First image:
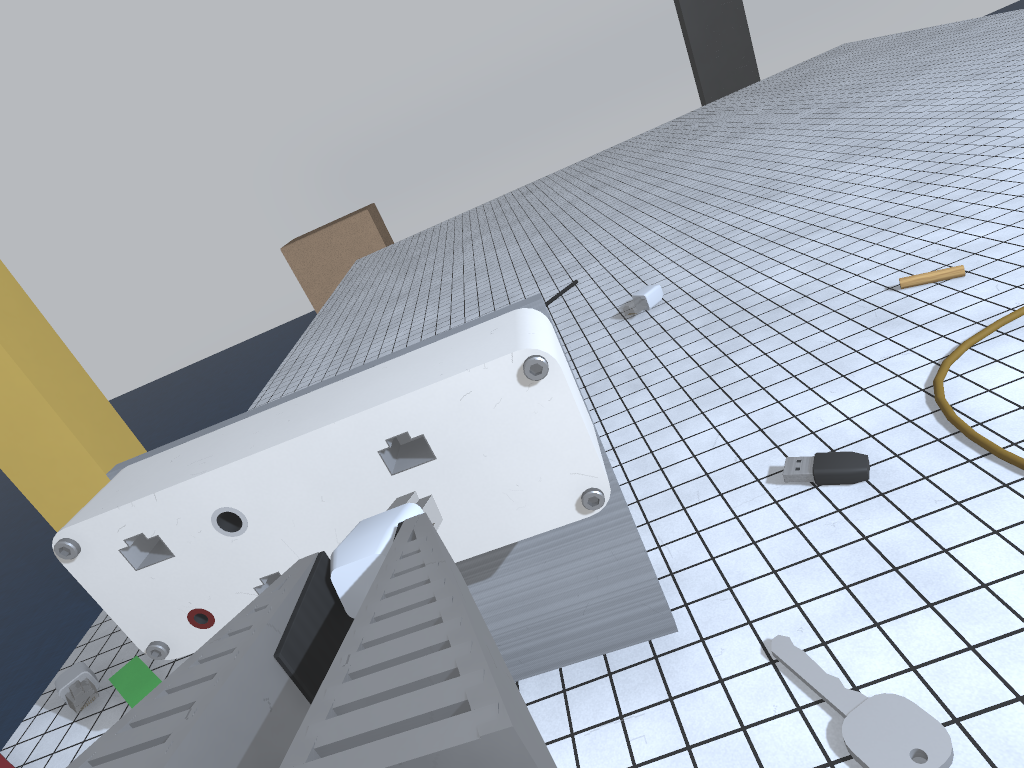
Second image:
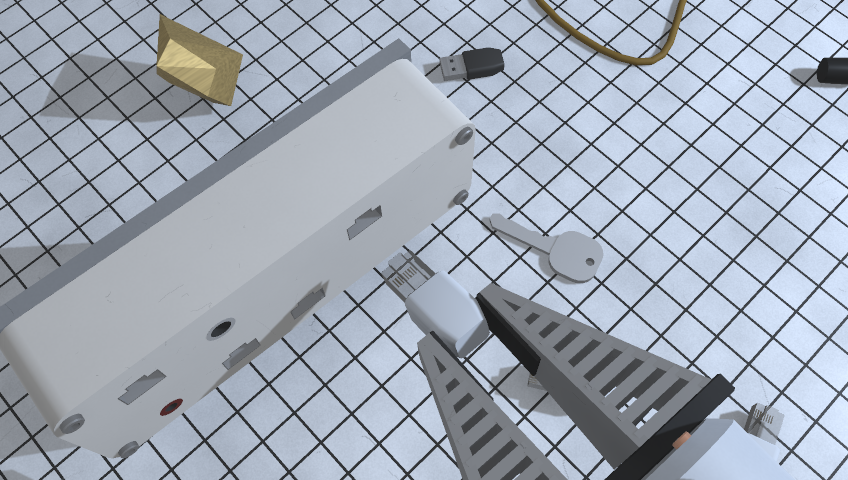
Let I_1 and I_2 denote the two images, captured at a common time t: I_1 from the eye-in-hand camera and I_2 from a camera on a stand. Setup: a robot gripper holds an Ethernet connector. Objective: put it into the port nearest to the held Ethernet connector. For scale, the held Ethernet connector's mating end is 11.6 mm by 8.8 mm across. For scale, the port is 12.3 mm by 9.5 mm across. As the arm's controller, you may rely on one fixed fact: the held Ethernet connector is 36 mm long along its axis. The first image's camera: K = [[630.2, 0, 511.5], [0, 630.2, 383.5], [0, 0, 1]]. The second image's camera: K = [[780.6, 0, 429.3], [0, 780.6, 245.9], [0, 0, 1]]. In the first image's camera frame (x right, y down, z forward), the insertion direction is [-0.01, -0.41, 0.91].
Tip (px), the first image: [415, 514]
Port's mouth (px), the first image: [407, 455]
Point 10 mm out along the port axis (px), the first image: [401, 476]
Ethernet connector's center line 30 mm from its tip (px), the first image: [377, 571]
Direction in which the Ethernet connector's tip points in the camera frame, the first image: [0.10, -0.16, 0.98]
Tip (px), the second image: [397, 266]
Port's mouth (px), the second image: [364, 222]
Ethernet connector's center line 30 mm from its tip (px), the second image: [459, 326]
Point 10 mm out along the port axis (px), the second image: [385, 245]
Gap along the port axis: 14.9 mm
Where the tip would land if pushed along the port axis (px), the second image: [368, 233]
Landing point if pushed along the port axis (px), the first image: [423, 480]

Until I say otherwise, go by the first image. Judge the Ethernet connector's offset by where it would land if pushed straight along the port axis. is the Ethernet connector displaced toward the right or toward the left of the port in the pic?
toward the right

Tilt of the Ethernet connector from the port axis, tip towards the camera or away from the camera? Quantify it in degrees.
Away, 13°

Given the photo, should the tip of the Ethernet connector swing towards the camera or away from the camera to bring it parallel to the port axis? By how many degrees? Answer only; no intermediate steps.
Towards, 13°

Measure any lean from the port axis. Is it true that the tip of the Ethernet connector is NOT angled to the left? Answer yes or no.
yes

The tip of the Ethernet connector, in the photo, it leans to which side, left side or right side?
right

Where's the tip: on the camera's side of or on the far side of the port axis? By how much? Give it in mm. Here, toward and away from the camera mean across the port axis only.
Far side, 6.4 mm

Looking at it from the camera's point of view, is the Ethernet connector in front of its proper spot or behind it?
behind
